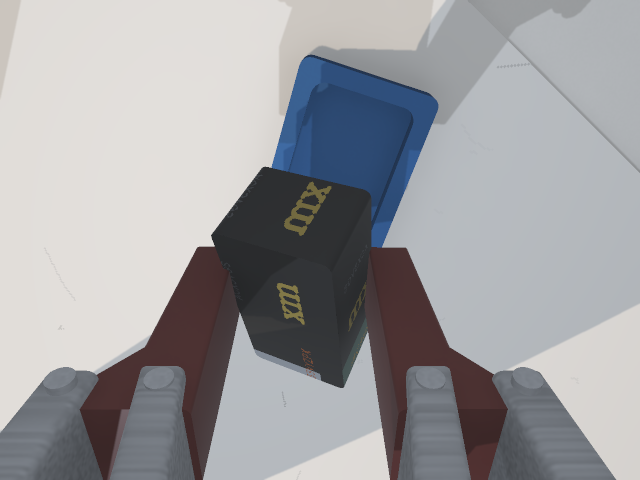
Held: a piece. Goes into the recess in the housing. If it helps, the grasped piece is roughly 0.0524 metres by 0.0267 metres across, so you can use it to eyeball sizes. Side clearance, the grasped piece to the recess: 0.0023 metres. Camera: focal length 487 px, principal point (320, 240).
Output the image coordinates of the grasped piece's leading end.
(322, 254)
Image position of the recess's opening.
(336, 185)
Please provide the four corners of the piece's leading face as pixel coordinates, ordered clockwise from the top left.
(259, 165), (371, 191), (372, 323), (290, 296)
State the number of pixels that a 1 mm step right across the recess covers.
3.2
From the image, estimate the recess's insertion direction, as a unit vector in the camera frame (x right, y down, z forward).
[0.04, -0.43, 0.90]
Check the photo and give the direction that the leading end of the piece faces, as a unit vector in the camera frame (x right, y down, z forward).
[0.40, -0.71, 0.58]
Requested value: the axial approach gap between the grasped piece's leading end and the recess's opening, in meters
0.0330 m
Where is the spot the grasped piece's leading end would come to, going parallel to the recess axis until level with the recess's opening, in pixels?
(326, 206)
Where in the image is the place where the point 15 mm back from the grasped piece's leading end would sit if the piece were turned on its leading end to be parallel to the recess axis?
(320, 283)
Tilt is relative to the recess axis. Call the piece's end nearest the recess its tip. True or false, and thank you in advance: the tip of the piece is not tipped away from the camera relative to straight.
True
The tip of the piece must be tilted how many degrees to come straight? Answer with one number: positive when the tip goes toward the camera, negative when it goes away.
-26°
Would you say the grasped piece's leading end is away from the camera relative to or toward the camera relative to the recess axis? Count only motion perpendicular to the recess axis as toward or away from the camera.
Away
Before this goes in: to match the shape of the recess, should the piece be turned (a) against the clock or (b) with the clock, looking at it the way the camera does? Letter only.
b
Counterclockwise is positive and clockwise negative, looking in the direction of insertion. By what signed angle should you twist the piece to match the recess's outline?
-17°
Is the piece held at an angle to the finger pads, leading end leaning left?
No
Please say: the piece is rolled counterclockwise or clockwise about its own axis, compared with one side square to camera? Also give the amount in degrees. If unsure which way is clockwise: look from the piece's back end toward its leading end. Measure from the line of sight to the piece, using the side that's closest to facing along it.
Counterclockwise, 22°
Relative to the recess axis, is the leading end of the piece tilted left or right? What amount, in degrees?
Right, 21°
